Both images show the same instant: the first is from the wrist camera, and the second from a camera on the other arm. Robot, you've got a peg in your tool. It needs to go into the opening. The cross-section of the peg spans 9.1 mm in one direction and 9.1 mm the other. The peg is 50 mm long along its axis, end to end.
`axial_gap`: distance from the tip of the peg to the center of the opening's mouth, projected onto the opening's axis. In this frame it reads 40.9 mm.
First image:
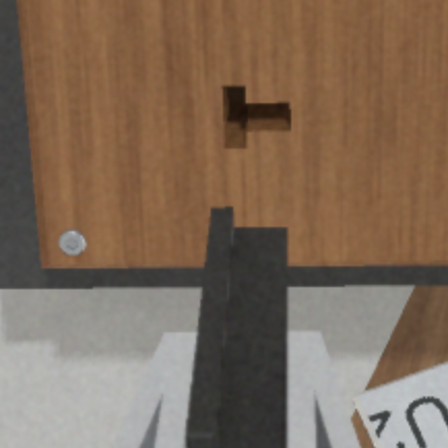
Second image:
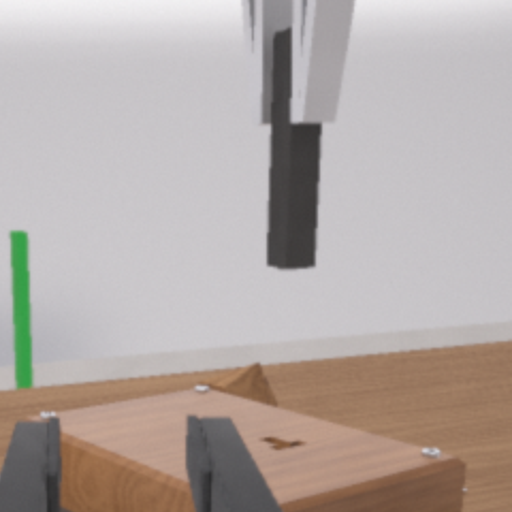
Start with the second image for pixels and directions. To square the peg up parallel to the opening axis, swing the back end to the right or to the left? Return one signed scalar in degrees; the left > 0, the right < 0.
0
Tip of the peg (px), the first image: x=250, y=240
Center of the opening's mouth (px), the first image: x=256, y=117
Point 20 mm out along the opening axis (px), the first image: x=254, y=170
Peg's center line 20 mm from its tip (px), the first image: x=246, y=319
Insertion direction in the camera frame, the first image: [0.03, -0.43, 0.90]
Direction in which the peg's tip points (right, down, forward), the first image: [0.03, -0.43, 0.90]
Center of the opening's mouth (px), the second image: x=278, y=442
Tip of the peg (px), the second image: x=286, y=267
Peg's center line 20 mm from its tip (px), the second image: x=289, y=175
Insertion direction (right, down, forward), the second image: [0.01, 0.96, 0.28]
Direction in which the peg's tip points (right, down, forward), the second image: [0.01, 0.96, 0.28]
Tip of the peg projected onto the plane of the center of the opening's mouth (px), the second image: x=279, y=442
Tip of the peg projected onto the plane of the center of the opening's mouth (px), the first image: x=256, y=119
